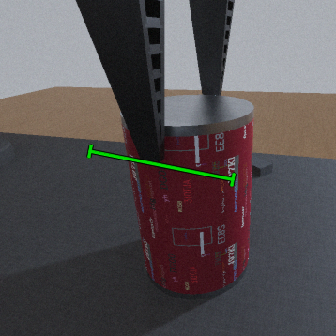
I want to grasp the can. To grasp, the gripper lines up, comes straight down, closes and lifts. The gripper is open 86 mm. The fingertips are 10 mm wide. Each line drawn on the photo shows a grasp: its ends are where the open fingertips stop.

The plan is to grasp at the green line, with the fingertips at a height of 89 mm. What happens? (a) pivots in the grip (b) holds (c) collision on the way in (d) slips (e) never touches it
d
